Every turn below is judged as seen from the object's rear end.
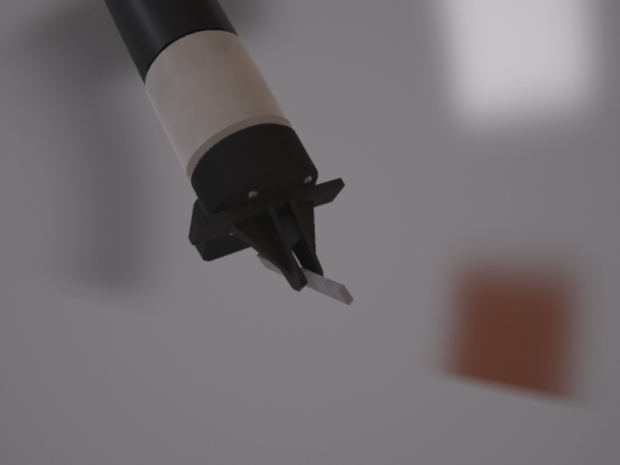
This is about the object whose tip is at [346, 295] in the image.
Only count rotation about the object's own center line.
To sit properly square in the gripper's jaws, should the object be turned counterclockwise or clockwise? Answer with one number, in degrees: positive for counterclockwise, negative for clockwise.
28
